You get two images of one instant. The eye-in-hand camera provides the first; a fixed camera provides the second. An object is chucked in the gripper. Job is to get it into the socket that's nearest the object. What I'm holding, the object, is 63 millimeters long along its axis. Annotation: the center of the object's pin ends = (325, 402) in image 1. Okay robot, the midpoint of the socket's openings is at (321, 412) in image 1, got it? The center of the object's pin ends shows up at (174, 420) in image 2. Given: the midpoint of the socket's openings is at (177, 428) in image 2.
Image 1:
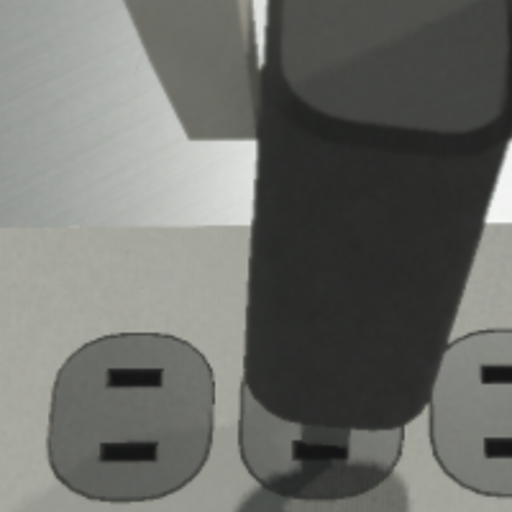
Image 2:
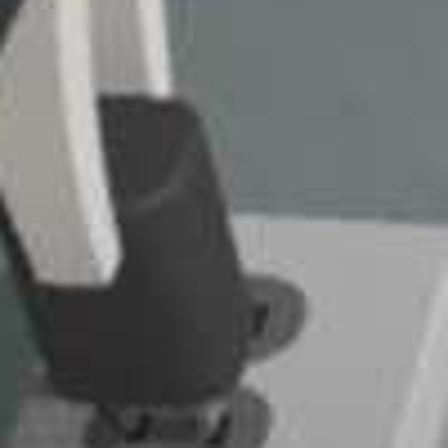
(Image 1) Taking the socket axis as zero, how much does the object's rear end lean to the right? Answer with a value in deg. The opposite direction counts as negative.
8
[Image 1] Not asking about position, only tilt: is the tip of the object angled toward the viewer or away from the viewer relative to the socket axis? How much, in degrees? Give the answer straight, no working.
away, 3 degrees
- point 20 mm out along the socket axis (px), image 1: (313, 316)
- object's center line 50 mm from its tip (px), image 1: (376, 121)
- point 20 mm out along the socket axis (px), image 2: (162, 332)
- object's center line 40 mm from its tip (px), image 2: (122, 250)
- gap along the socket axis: 2.3 mm
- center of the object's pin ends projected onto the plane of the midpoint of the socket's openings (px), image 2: (176, 431)
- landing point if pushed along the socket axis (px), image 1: (326, 413)
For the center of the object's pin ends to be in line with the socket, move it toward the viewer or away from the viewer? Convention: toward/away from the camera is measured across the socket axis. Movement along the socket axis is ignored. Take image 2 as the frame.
away
